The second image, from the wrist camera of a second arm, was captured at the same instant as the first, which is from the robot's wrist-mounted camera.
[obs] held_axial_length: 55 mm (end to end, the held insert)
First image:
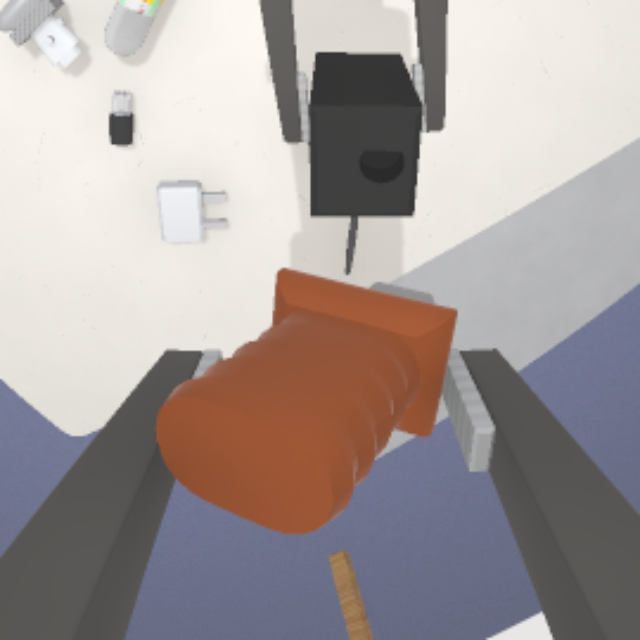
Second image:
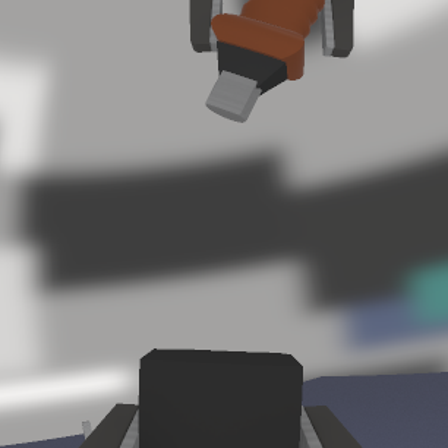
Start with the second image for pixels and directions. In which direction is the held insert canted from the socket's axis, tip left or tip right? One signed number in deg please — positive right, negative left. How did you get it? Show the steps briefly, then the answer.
Tip at (225, 113)
30 mm back along its center line: (269, 29)
If it were straight, that would be at (231, 45)
The difference has a component of 34.8 px right
At about 3.33 px/mm, that's 34.8 / 3.33 = 10.5 mm
Its rear end leans asin(10.5 / 30) = 20° that way, so its tip points left
Answer: -20
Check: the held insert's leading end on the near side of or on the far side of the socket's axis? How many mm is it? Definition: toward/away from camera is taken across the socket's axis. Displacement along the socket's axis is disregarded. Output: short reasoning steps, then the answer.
The second image: tip at (225, 113), socket at (206, 350)
The first image: tip at (402, 305), socket at (382, 163)
Let g be the gap along the axis, d the offset away from the second image's camera, and s the offset to the right in the second image
s ≈ 1.1 mm
In the second image it looks 63.0 mm out along the axis: 1.0 g + 0.01 d = 63.0
In the first image it looks 25.5 mm out along the axis: 0.45 g + 0.89 d - 0.07 s = 25.5
Solving: g = 63.0 mm, d = -3.1 mm
Answer: Near side, 3.1 mm
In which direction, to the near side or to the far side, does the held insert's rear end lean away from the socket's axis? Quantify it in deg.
Near side, 25°
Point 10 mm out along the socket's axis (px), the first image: (385, 179)
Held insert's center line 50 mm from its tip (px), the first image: (260, 445)
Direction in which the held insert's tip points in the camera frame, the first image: [0.33, -0.11, 0.94]
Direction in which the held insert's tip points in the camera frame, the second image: [-0.42, 0.87, 0.26]
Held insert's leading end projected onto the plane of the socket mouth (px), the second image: (211, 351)
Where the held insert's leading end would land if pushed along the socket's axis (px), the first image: (377, 154)
